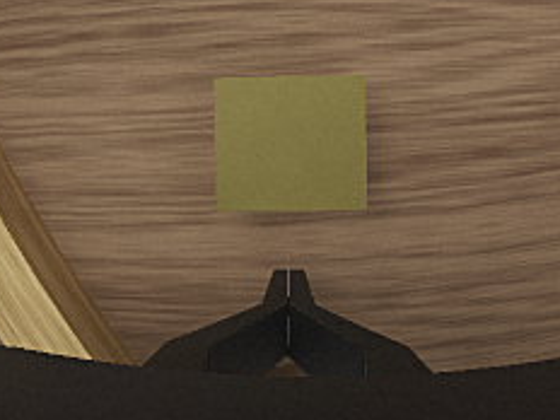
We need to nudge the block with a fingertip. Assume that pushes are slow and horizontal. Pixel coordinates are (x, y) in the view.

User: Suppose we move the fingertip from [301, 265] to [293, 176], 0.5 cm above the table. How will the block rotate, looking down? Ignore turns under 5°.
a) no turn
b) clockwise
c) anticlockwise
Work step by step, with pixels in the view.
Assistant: In the view, it goes mostly up.
The center of mass is at [290, 140].
The push's line passes through the center of mass.
Pushing up, through the center of mass, slides it with almost no turn.
Answer: a
